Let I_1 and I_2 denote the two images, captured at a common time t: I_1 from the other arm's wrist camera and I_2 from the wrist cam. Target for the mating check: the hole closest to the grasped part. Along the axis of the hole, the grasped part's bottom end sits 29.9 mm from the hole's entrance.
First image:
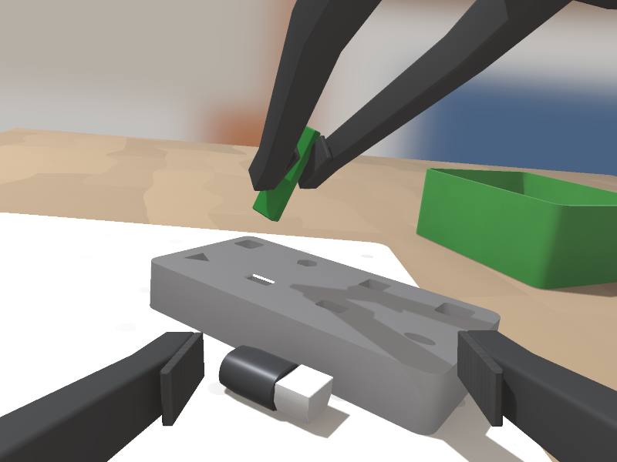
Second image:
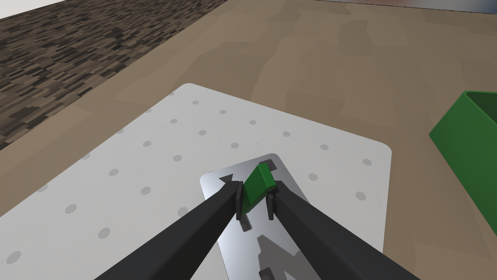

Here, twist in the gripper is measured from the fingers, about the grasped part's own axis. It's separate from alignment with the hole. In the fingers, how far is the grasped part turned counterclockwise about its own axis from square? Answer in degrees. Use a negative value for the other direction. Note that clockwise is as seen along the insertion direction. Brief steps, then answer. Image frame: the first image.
Across its tip, its midline runs from (255, 209) to (274, 221)
Square in the fingers, that would run from (259, 210) to (270, 220)
So it's rolled about 22° counterclockwise
Answer: 22

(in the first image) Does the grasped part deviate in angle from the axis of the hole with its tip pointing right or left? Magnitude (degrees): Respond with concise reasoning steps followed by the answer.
Tip at (264, 215)
30 mm back along its center line: (296, 150)
If it were straight, that would be at (271, 143)
The difference has a component of 25.3 px right
At about 2.47 px/mm, that's 25.3 / 2.47 = 10.2 mm
Its top leans asin(10.2 / 30) = 20° that way, so its tip points left
Answer: Left, 20 deg

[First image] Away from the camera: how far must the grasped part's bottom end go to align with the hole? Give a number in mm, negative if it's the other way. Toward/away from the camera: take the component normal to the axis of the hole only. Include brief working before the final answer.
The first image: tip at (264, 215), hole at (259, 279)
The second image: tip at (241, 204), hole at (244, 221)
Let g be the gap along the axis, d the offset away from the first image's camera, and s the offset to the right in the first image
s ≈ 0.0 mm
In the first image it looks 26.9 mm out along the axis: 0.94 g + 0.35 d = 26.9
In the second image it looks 9.6 mm out along the axis: 0.4 g + 0.78 d - 0.47 s = 9.6
Solving: g = 29.7 mm, d = -2.9 mm
Answer: 2.9
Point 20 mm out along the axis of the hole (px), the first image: (263, 235)
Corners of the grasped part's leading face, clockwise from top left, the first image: (252, 208), (258, 209), (277, 221), (271, 221)
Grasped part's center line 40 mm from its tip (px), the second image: (267, 175)
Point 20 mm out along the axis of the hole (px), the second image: (244, 207)
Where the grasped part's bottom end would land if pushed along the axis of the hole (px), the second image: (242, 225)
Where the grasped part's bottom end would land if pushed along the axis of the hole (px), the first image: (259, 282)
